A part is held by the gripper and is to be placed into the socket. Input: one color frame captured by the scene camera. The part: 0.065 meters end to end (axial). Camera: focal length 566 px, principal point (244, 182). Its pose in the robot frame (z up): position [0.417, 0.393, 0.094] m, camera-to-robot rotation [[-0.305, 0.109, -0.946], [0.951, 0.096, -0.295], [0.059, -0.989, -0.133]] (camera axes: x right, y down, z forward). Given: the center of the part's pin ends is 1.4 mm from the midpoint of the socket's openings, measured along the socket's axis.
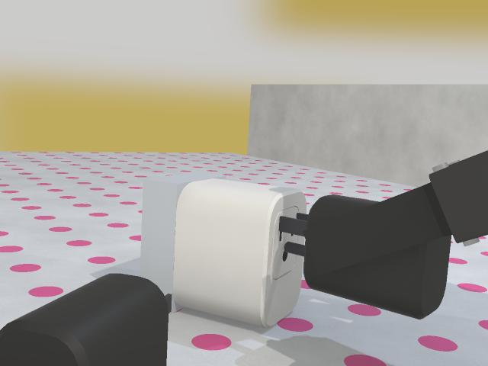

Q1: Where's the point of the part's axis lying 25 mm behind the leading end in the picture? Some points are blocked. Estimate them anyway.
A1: (339, 244)
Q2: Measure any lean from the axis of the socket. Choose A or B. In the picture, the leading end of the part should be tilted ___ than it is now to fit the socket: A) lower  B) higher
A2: A
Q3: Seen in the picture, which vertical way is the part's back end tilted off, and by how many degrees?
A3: Down, 3°
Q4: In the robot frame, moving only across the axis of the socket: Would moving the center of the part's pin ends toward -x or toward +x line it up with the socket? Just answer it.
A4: -x
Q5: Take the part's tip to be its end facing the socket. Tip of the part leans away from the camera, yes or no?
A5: Yes
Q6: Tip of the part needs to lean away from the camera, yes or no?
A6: No
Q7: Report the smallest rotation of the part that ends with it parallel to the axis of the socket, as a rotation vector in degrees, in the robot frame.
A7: [0, 0, 11]
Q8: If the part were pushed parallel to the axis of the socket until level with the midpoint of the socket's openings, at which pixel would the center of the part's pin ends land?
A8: (284, 232)
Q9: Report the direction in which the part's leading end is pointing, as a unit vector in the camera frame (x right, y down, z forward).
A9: [-0.78, -0.13, 0.61]
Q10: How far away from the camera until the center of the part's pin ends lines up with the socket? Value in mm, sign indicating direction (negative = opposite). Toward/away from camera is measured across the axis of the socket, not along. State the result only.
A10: 3.6
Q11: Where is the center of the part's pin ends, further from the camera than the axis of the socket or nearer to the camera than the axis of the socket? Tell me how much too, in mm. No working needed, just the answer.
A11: 3.6 mm nearer
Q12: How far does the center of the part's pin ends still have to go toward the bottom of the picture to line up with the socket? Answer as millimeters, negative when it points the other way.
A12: 3.9
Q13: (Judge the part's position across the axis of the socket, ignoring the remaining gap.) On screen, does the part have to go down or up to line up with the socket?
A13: Down
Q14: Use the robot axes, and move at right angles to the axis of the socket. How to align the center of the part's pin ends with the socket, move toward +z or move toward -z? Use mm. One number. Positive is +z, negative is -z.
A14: -4.6
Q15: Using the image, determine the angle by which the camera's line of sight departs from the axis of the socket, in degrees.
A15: 68
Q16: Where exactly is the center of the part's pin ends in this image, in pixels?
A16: (287, 233)
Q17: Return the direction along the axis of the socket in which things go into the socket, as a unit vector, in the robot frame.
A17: [-0.17, -0.98, 0.00]
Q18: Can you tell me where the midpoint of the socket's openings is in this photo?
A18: (286, 242)
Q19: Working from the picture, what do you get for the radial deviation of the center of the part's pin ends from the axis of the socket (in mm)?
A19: 5.3
